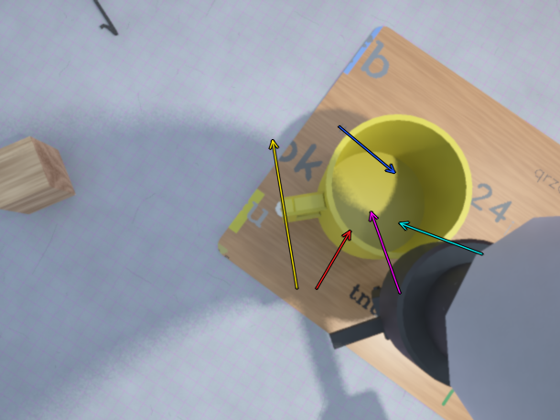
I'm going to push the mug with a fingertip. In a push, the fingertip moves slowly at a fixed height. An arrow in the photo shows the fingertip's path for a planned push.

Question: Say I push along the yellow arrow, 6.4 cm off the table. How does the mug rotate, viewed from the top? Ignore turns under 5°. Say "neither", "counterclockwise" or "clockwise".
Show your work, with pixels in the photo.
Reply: The push goes from (297, 288) to (272, 140).
In the photo, it goes mostly up.
The center of mass is at (373, 198). Projected to the push's height, it's at (382, 192).
The push's line passes left of the center of mass.
Pushing up, left of the center of mass, turns it clockwise.
Answer: clockwise
